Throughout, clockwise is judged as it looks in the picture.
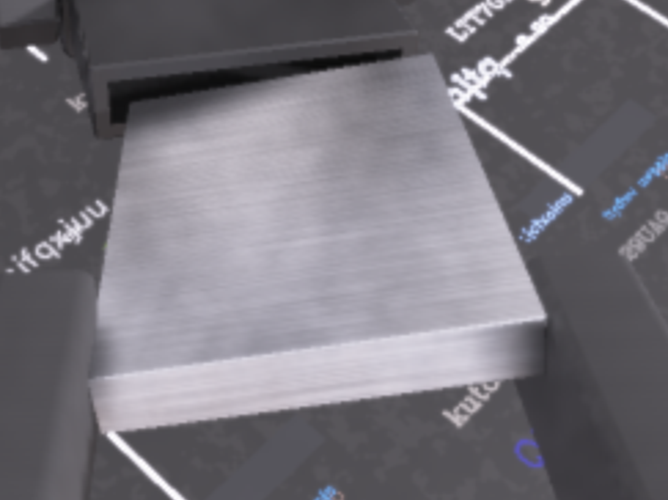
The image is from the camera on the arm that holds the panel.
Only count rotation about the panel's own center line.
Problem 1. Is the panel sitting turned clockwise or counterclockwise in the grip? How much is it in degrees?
7.6 degrees counterclockwise
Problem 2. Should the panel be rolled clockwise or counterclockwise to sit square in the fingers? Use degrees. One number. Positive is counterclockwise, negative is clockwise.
-7.6
